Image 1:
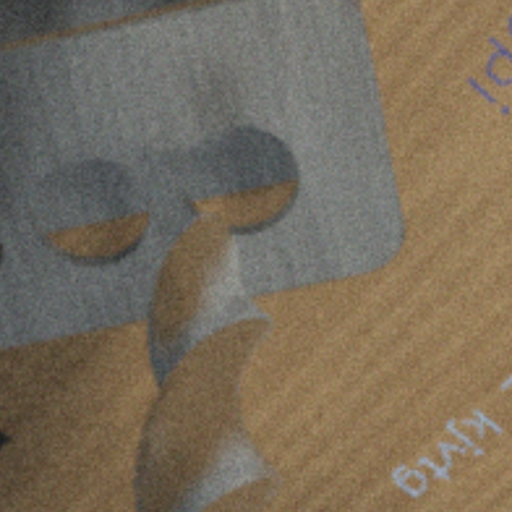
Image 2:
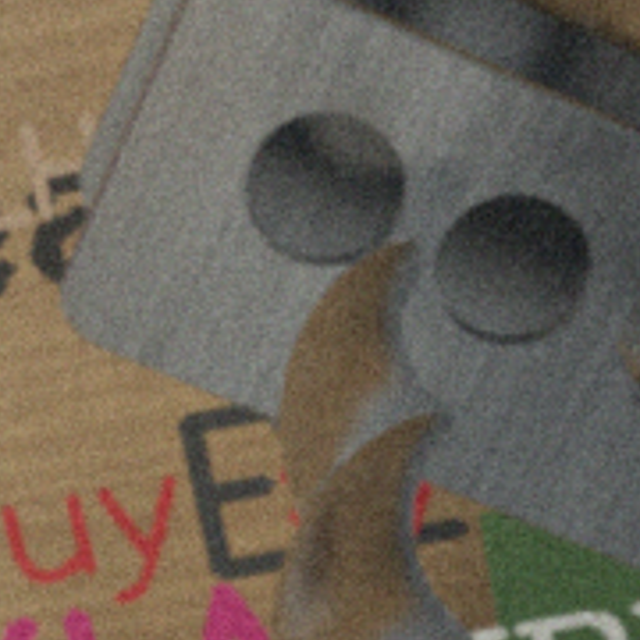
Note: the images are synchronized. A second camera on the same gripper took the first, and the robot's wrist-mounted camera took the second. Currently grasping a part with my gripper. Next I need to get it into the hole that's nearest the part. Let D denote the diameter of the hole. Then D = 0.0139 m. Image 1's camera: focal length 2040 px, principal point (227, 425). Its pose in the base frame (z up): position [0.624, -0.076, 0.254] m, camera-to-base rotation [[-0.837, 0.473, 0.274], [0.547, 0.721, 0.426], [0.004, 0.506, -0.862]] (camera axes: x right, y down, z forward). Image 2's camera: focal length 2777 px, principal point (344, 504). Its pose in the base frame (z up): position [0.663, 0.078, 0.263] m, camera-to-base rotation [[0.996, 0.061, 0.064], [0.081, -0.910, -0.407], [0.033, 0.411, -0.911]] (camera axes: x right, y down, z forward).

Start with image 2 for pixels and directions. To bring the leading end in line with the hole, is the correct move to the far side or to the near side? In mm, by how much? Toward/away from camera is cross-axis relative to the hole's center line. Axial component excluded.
2 mm to the near side
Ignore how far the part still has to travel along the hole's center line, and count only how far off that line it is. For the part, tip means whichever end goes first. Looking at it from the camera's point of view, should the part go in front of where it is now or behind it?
front
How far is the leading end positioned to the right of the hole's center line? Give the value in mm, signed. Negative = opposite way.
2
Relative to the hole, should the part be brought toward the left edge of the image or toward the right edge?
It should be brought toward the left edge.
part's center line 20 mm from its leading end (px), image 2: (368, 409)
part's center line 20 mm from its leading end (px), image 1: (210, 346)
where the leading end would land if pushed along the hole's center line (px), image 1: (212, 181)
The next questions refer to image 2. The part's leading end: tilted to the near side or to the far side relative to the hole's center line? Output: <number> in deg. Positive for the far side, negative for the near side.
-3
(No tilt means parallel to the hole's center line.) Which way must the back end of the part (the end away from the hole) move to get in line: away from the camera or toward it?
Toward it
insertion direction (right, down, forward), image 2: [-0.03, -0.41, 0.91]
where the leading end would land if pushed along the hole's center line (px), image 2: (355, 210)
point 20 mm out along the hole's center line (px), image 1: (241, 255)
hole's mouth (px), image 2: (326, 190)
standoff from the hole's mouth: 23 mm
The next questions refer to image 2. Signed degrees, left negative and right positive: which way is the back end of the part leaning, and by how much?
-2°
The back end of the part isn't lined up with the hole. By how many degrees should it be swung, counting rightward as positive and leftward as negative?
+2°
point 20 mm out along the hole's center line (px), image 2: (332, 268)
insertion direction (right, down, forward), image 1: [0.00, -0.51, 0.86]
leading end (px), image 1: (211, 267)
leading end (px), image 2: (366, 301)
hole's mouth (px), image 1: (239, 181)
